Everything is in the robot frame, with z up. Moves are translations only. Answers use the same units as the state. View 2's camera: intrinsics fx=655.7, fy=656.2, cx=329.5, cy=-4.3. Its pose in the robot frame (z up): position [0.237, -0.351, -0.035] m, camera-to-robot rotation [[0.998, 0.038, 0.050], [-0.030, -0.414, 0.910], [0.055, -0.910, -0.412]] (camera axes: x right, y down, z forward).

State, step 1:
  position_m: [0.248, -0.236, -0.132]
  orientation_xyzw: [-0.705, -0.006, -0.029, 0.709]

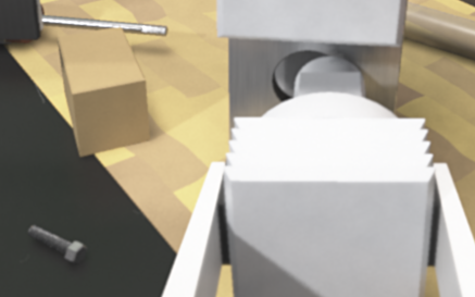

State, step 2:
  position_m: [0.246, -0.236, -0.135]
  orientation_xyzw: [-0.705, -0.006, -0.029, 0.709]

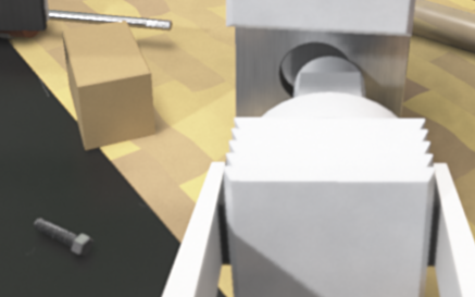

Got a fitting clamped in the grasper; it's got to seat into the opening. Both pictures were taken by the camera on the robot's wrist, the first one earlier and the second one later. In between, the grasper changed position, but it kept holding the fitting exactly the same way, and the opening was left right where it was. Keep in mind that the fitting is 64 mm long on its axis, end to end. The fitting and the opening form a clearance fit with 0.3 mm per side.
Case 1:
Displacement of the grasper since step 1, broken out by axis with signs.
[-0.002, 0.000, -0.003]

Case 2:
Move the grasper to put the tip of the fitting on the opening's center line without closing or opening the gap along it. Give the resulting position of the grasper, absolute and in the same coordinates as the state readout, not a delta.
[0.242, -0.236, -0.132]
